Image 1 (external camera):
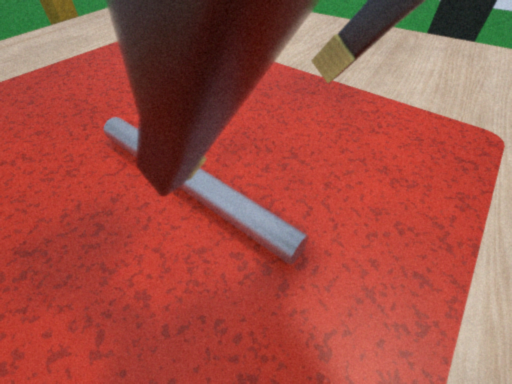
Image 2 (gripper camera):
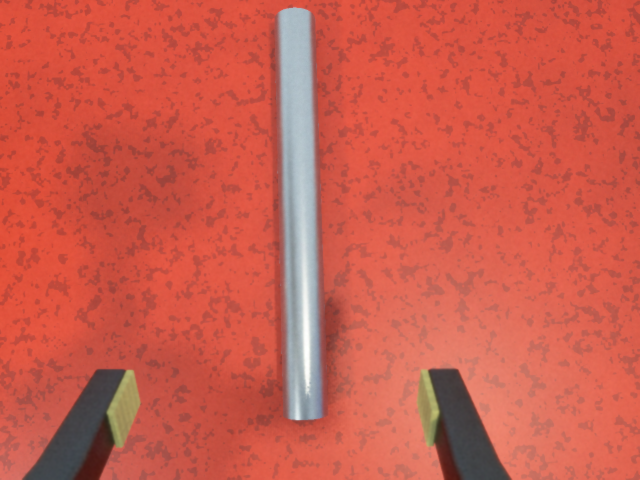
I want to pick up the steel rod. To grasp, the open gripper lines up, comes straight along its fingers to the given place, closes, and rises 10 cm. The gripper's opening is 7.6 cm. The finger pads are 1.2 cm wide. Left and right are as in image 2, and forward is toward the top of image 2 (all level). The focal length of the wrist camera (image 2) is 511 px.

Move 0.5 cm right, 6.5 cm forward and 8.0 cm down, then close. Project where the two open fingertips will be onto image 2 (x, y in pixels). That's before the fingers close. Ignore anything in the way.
(218, 207) and (390, 208)

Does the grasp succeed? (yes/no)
yes
